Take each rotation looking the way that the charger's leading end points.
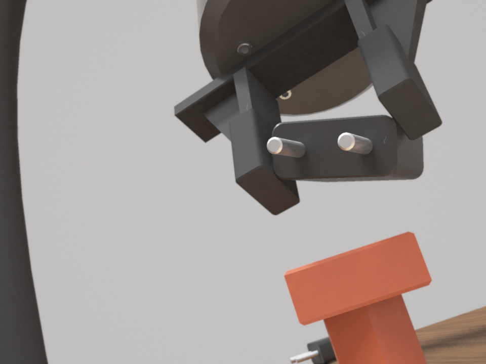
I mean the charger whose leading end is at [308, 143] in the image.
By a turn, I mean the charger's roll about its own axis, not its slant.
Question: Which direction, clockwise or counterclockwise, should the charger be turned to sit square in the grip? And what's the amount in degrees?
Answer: 26.2 degrees clockwise
